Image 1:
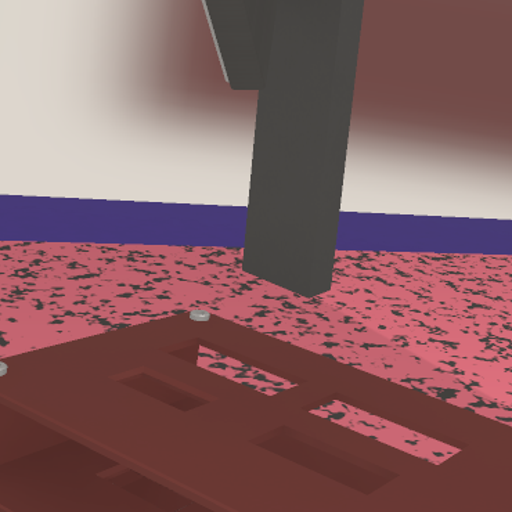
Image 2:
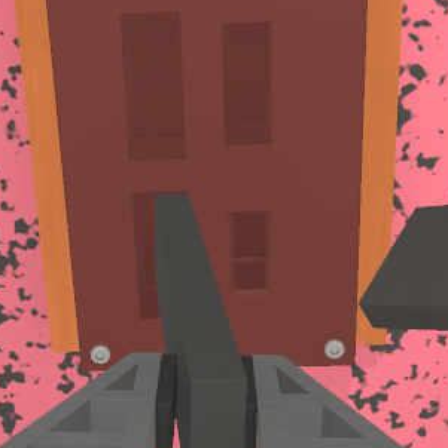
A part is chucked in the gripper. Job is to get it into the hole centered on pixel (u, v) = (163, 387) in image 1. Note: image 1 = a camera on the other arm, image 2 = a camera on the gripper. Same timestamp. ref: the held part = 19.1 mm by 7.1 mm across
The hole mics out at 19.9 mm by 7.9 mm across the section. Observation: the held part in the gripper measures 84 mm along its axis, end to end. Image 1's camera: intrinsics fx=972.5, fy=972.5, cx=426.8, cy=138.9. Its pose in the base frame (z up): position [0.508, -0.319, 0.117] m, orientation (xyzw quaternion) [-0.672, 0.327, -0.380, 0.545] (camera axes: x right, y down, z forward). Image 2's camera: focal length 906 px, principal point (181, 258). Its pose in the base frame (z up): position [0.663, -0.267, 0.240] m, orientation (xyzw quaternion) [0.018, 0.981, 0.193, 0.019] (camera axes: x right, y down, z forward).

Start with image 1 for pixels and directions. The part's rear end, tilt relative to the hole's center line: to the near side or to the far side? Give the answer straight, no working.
Near side

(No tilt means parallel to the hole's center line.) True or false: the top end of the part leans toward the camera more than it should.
True
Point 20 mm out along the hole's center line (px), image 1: (175, 295)
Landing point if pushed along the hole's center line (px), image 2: (175, 200)
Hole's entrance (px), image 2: (249, 254)
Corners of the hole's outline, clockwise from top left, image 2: (232, 216), (265, 215), (266, 290), (234, 291)

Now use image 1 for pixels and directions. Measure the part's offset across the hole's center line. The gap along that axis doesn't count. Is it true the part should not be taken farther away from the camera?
Yes

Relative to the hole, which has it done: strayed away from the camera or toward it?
away
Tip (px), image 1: (285, 280)
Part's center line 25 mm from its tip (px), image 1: (297, 169)
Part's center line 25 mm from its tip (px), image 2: (180, 279)
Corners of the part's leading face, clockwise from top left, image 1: (241, 270), (264, 263), (330, 290), (308, 298)
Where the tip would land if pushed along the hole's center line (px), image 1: (270, 388)
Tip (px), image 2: (171, 237)

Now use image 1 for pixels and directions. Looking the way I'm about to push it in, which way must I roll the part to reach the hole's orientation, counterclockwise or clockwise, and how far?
Counterclockwise, 2.6°.

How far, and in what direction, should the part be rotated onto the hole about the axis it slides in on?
2.6 degrees counterclockwise

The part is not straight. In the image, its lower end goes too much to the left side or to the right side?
right

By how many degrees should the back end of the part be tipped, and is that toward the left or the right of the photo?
2.4°, toward the right.
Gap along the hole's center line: 24.5 mm
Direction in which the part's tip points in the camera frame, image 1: [-0.13, 0.96, 0.23]

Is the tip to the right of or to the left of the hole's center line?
Right

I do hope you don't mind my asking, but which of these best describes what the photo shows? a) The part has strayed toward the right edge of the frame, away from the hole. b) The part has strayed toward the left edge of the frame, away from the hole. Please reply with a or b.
a
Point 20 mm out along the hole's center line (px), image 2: (253, 287)
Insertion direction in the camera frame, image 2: [0.03, -0.38, 0.92]

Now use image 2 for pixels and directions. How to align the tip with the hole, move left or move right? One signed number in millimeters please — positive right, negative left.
17.9

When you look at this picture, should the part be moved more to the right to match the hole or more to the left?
right

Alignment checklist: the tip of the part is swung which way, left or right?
left
